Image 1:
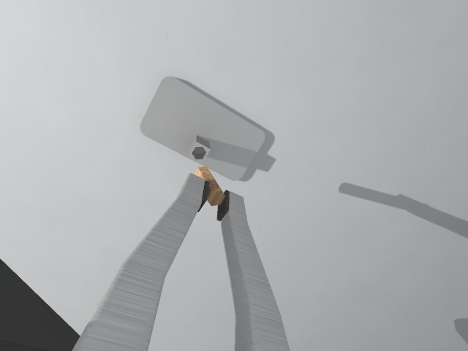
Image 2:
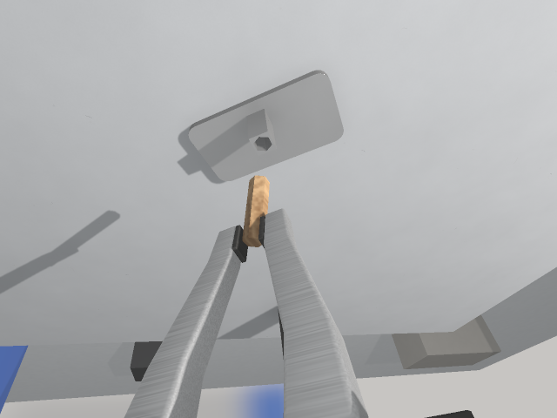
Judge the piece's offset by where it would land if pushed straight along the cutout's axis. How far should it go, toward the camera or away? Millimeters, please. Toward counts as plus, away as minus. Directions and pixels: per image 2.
-2 mm
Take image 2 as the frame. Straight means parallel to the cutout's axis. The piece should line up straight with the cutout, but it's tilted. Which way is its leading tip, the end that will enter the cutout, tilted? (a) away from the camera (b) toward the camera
b
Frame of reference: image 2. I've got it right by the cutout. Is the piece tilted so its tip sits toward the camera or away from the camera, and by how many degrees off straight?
Tip toward the camera, 6°
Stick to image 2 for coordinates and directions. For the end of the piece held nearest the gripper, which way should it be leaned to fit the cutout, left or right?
right
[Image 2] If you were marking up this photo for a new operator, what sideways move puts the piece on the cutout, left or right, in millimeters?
Right, 4 mm
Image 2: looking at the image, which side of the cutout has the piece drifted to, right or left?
left
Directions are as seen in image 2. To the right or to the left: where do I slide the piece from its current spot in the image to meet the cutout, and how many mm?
To the right, 4 mm
